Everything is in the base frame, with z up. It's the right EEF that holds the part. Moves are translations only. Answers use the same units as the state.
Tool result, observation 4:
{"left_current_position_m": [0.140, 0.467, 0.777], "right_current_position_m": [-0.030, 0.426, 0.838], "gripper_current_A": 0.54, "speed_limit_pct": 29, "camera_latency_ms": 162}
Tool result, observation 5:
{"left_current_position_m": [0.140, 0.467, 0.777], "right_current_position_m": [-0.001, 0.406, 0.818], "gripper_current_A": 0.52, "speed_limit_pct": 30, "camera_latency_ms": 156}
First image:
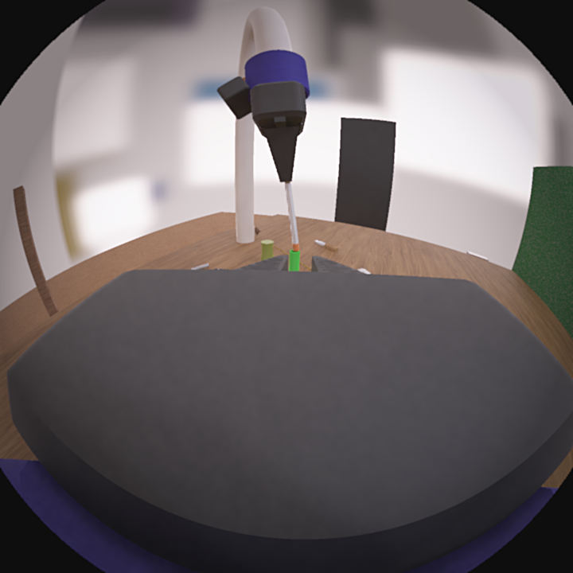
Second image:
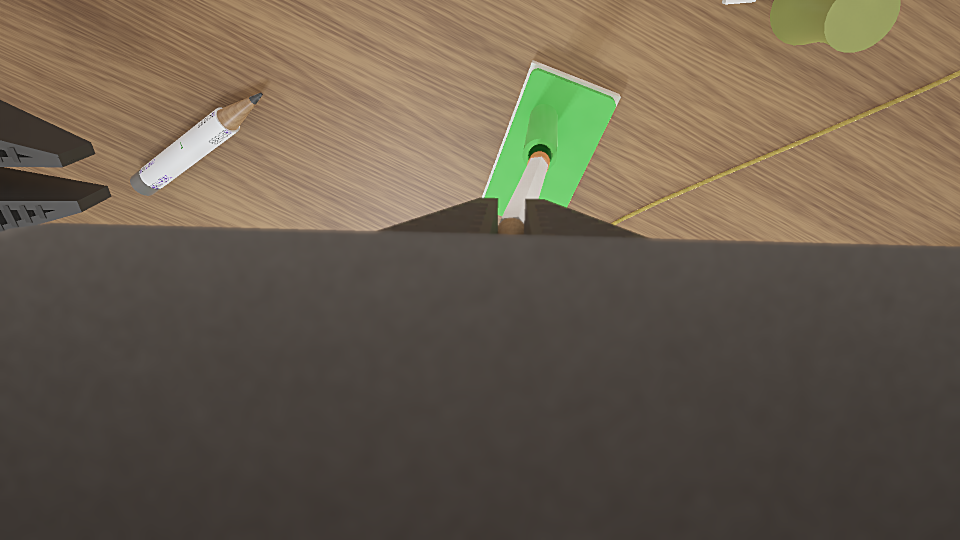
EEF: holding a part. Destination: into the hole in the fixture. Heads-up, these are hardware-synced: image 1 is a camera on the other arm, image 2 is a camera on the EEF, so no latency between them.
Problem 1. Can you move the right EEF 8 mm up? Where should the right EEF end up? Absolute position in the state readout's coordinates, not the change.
[-0.001, 0.406, 0.826]

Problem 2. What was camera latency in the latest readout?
156 ms
